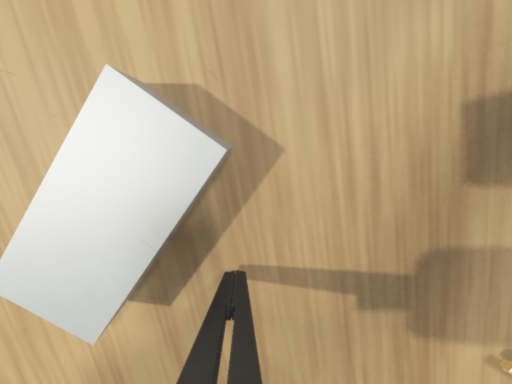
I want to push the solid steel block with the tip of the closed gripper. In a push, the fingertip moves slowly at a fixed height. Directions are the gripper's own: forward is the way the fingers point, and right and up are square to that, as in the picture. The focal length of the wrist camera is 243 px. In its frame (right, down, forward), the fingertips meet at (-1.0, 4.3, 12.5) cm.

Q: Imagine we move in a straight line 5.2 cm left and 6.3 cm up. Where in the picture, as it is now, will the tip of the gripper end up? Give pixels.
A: (117, 153)

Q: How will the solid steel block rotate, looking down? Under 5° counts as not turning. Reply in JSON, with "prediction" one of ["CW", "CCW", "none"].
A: {"prediction": "CCW"}
